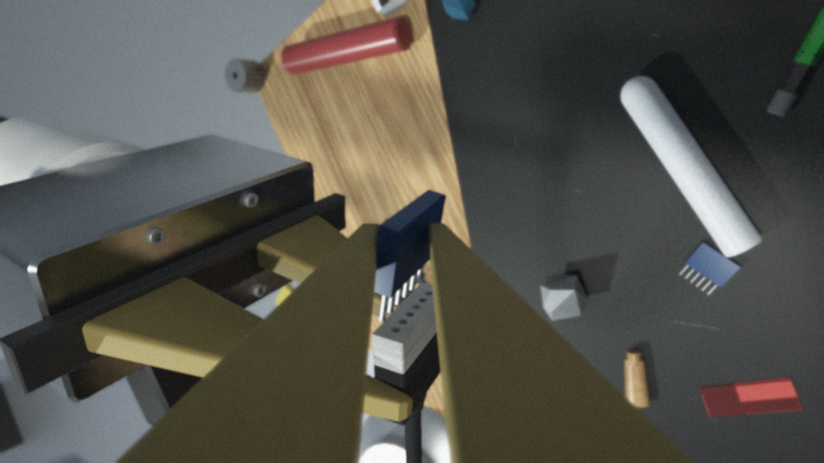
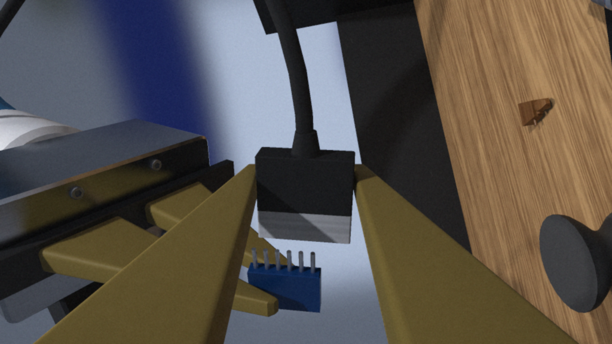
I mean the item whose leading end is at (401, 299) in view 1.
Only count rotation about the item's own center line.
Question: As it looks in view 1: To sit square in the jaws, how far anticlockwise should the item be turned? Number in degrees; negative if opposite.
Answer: 27.4
